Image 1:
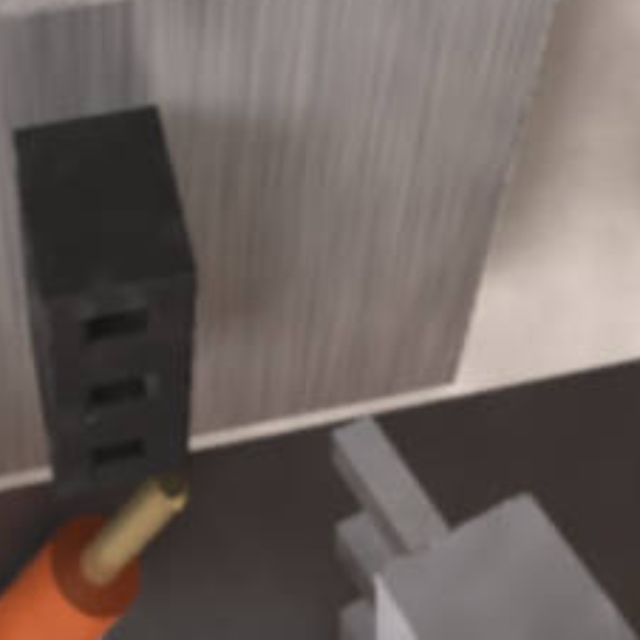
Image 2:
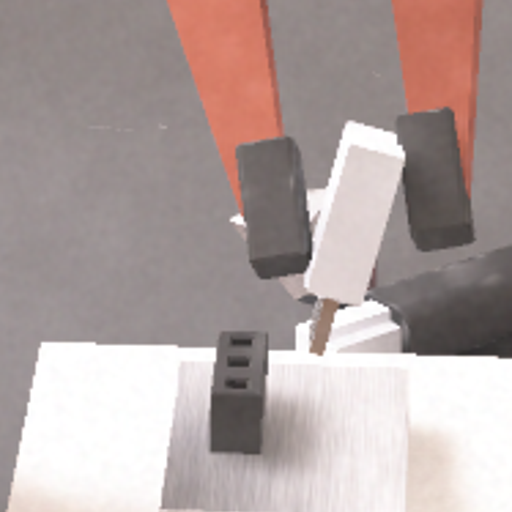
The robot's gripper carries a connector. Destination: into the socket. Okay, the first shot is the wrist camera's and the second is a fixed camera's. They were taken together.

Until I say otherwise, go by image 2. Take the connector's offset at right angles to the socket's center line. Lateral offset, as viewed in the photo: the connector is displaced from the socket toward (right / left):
Right

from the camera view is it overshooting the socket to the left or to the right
to the right

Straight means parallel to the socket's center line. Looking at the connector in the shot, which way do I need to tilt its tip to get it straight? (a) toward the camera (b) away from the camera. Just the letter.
b

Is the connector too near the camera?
Yes

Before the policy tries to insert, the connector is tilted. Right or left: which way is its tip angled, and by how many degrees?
Left, 15 degrees

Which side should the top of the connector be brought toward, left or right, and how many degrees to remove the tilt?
Left, 15°
